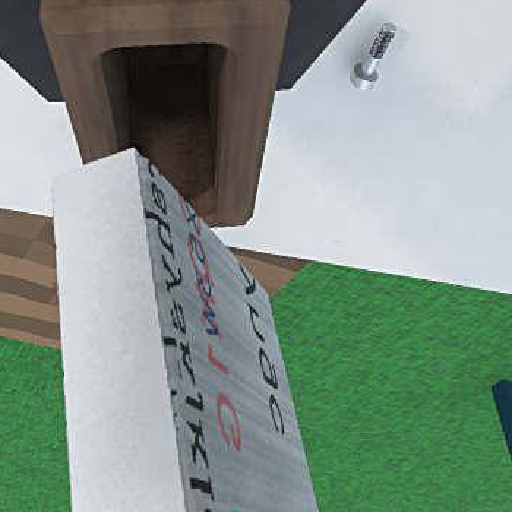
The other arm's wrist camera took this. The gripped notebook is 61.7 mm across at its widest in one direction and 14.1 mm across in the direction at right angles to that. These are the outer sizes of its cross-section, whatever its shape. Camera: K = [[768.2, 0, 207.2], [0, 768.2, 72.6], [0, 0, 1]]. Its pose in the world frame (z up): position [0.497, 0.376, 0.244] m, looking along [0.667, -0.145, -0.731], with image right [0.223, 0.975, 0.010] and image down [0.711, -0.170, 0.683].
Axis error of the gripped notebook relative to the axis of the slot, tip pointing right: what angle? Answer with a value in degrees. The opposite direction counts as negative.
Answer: -6
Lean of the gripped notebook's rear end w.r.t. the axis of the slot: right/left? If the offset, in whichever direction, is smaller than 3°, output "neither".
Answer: Right
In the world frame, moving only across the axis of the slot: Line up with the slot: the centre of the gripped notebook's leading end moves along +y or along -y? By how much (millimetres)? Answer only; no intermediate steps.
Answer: +y, 1.0 mm
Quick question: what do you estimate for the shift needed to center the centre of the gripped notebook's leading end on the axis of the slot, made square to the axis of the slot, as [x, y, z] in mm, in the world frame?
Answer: [-5.4, 1.0, 1.5]
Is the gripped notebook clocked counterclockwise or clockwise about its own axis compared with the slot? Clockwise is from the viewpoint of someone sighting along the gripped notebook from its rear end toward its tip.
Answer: Counterclockwise
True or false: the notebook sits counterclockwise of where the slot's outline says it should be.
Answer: True.
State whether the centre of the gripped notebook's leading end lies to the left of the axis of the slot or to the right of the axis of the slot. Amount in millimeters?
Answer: Right, 0.3 mm
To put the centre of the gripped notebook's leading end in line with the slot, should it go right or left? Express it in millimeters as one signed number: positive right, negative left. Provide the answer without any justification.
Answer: -0.3
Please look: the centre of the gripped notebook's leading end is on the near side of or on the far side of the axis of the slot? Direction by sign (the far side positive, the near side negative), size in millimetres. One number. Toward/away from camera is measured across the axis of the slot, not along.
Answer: +5.7
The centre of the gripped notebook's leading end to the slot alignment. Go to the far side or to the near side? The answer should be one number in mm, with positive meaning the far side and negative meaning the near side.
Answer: -5.7
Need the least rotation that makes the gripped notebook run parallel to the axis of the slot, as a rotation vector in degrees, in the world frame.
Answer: [7, 5, -2]
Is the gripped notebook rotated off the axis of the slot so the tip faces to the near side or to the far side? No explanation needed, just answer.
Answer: Far side
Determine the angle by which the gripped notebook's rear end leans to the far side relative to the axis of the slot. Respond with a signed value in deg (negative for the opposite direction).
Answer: -6
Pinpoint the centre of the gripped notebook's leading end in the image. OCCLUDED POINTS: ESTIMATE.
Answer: (177, 244)
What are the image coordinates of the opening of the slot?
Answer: (170, 156)
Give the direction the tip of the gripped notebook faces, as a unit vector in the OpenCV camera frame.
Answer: [-0.18, -0.78, 0.60]
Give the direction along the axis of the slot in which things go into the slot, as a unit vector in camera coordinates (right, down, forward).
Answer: [-0.07, -0.85, 0.52]
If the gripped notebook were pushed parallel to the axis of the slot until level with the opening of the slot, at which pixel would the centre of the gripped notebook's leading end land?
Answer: (173, 170)
